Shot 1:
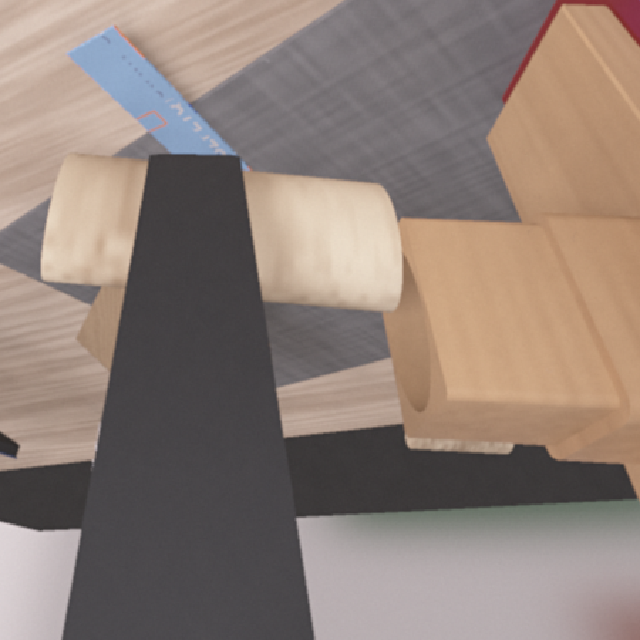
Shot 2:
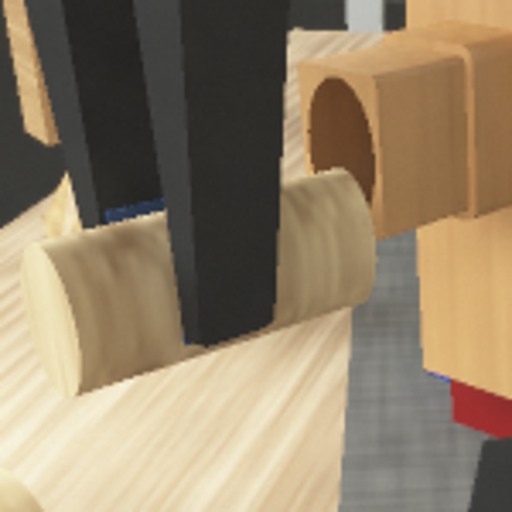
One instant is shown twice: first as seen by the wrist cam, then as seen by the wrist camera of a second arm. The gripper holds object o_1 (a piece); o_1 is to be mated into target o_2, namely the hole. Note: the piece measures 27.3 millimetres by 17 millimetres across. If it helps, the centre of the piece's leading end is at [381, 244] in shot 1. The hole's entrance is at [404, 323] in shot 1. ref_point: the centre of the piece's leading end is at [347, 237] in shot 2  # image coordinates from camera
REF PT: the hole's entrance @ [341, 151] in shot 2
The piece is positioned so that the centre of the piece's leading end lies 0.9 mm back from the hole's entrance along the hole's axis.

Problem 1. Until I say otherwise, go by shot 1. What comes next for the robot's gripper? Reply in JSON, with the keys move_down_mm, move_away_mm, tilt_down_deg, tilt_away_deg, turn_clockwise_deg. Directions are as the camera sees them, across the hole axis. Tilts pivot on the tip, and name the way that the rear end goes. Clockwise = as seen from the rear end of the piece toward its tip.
{"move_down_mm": 13.9, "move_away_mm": -9.0, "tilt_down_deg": 3, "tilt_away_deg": 4, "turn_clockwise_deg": 1}
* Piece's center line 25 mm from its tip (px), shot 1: [254, 231]
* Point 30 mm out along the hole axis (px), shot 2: [216, 186]
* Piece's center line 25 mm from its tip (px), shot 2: [240, 268]
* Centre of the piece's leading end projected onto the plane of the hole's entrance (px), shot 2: [351, 236]
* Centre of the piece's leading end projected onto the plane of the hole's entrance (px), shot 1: [385, 244]

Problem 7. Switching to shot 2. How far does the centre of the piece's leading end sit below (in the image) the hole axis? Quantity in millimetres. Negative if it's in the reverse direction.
16

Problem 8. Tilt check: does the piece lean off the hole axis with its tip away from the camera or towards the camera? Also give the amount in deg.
4.7 deg towards

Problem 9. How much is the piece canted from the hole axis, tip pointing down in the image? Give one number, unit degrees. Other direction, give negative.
1.9

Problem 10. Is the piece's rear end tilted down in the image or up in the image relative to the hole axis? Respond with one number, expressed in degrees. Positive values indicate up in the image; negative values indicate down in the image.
1.9
